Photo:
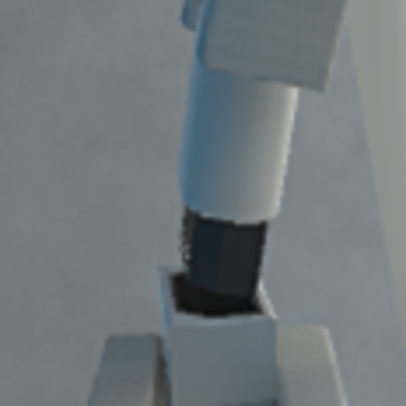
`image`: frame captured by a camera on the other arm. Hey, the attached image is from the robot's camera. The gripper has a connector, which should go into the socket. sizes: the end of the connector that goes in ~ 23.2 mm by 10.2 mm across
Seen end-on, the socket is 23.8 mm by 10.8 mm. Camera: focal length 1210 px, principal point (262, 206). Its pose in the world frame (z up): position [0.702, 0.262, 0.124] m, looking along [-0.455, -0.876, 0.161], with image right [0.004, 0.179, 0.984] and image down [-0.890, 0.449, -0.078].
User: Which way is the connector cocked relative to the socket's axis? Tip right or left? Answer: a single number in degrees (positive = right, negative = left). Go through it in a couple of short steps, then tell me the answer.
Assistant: Tip at (215, 265)
20 mm back along its center line: (233, 141)
If it were straight, that would be at (209, 137)
The difference has a component of 23.7 px right
At about 6.7 px/mm, that's 23.7 / 6.7 = 3.5 mm
Its rear end leans asin(3.5 / 20) = 10° that way, so its tip points left
Answer: -10

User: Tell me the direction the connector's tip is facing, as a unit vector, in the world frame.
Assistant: [-0.98, 0.12, -0.17]

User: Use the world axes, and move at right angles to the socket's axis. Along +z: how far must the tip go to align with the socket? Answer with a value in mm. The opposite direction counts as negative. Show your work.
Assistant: Move right ≈ -0.6 mm, along [0.02, 0.12, 0.99]
Move farther from the camera ≈ -2.6 mm, along [-0.21, -0.97, 0.12]
z: -0.6 × 0.99 + -2.6 × 0.12 = -0.9 mm
Answer: -0.9

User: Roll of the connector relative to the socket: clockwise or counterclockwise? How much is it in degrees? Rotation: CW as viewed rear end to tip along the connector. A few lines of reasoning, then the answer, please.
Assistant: Across its tip, its midline runs from (182, 262) to (247, 268)
Matched to the socket, that would run from (182, 262) to (247, 268)
So it's rolled about 0°
Answer: 0 degrees

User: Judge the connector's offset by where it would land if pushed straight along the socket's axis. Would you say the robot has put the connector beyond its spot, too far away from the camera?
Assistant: Yes

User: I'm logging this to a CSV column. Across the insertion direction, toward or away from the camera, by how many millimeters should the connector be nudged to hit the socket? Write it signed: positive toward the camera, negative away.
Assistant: 2.6
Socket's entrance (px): (212, 289)
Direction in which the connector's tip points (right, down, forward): [-0.15, 0.94, 0.31]
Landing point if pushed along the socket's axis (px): (216, 284)
